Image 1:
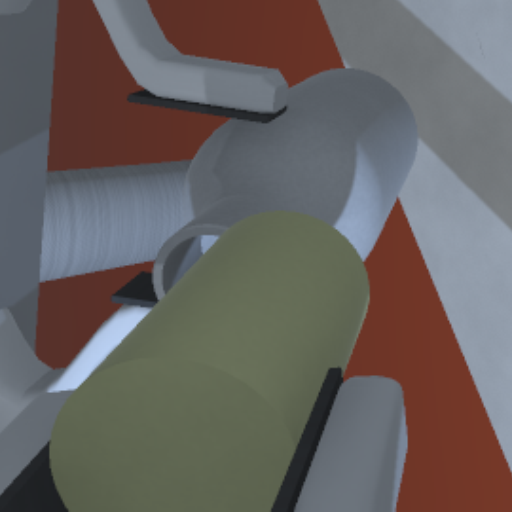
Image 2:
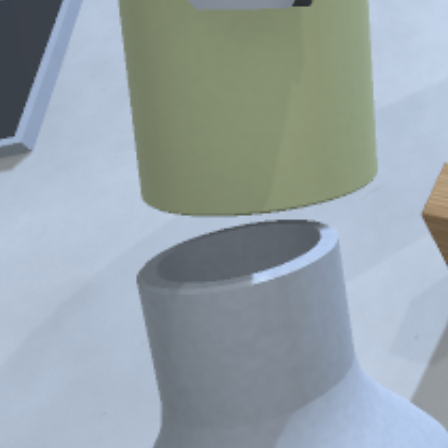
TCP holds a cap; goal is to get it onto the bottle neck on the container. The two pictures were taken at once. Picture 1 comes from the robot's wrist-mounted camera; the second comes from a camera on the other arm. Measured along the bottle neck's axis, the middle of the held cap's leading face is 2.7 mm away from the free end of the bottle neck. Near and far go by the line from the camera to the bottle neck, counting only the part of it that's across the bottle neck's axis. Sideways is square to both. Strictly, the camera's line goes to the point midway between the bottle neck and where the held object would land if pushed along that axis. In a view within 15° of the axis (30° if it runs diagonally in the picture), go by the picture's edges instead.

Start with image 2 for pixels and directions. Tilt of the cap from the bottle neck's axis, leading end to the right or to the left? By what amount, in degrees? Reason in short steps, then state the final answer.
Leading end at (266, 182)
10 mm back along its center line: (258, 79)
If it were straight, that would be at (250, 79)
The difference has a component of 7.5 px to the right
At about 11.73 px/mm, that's 7.5 / 11.73 = 0.6 mm
Its back end leans asin(0.6 / 10) = 3° that way, so its leading end points to the left
Final answer: Left, 3 degrees
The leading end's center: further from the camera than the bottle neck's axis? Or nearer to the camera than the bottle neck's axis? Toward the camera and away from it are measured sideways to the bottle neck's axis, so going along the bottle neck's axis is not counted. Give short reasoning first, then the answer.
Image 2: leading end at (266, 182), bottle neck at (242, 250)
Image 1: leading end at (287, 287), bottle neck at (209, 280)
Let g be the gap along the axis, d the offset away from image 2's camera, and s the offset to the right in image 2
s ≈ 2.8 mm
In image 2 it looks 5.9 mm out along the axis: 0.95 g + 0.31 d - 0.01 s = 5.9
In image 1 it looks -5.0 mm out along the axis: 0.58 g - 0.72 d + 0.38 s = -5.0
Solving: g = 2.8 mm, d = 10.6 mm
Final answer: Further
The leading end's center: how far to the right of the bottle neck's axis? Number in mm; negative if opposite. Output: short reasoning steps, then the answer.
Leading end at (266, 182), bottle neck at (242, 250)
Gap along the axis ≈ 2.7 mm
Pushed straight on, it lands at (271, 209)
Its miss has a component of 35.3 px to the right
Scale that way ≈ 12.41 px/mm
Offset = 35.3 / 12.41 = 2.8 mm
Final answer: 2.8
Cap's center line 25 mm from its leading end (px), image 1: (185, 450)
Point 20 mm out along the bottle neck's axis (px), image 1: (113, 380)
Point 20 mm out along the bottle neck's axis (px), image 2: (200, 4)
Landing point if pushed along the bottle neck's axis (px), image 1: (294, 276)
